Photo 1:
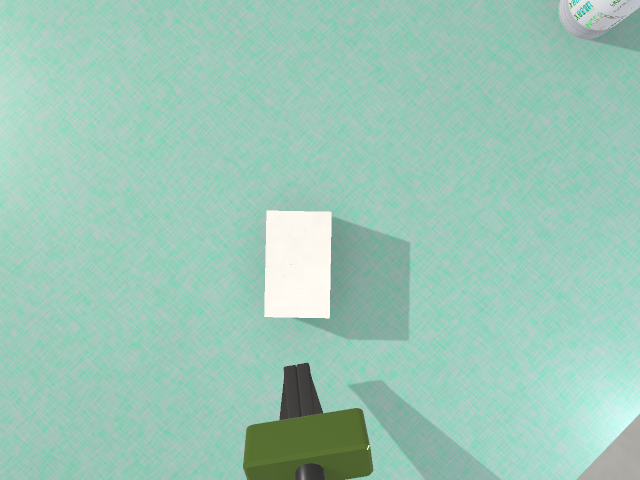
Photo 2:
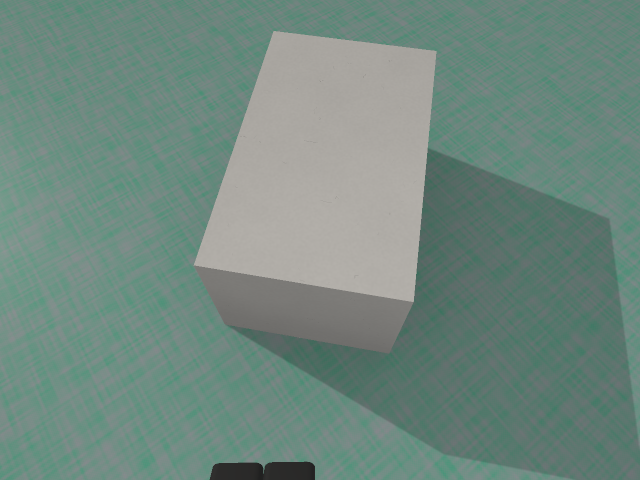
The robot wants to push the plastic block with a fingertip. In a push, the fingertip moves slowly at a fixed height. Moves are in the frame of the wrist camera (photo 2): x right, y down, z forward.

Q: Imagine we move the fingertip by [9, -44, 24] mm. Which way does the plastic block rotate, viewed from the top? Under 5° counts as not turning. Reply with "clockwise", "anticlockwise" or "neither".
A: neither
